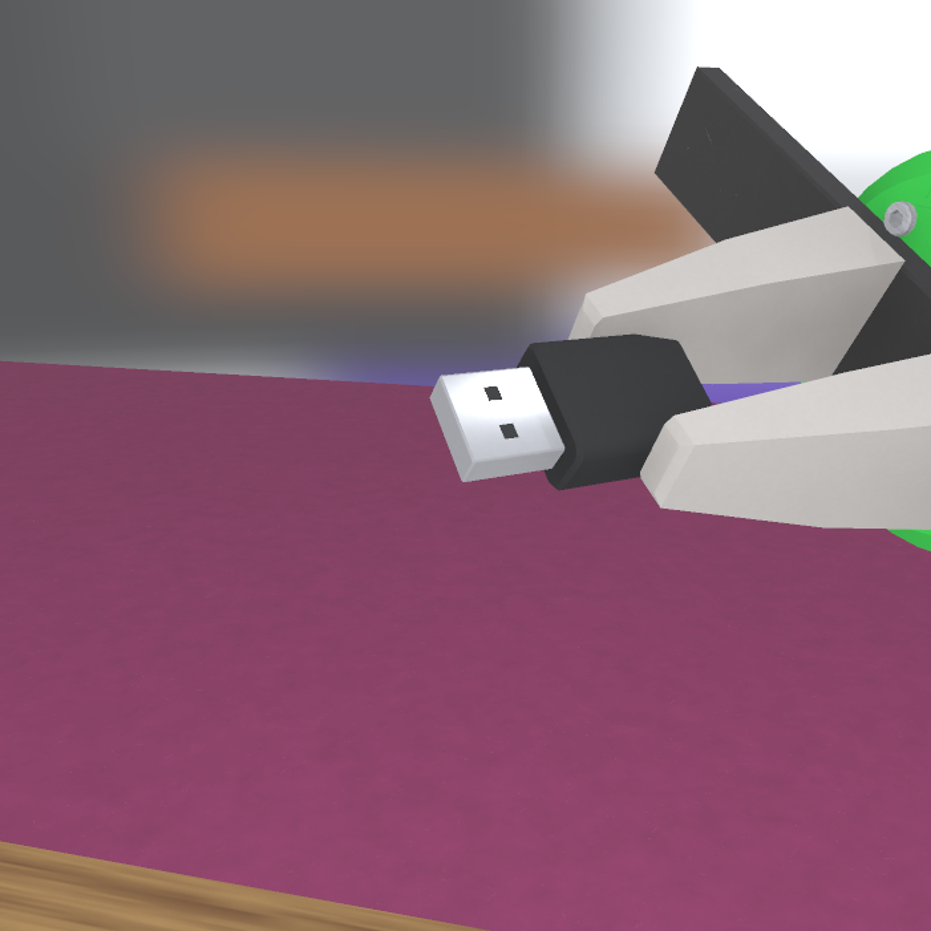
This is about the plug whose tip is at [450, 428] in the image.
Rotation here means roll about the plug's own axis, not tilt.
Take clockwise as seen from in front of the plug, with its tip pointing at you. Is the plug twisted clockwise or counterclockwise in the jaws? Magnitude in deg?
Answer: Clockwise, 11.6°
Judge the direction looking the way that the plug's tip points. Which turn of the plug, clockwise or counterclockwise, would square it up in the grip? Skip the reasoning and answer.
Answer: Clockwise
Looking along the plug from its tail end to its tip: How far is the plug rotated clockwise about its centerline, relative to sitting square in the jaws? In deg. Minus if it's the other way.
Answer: -11.6
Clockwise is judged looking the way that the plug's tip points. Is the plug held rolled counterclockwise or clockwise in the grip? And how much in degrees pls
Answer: Counterclockwise, 11.6°
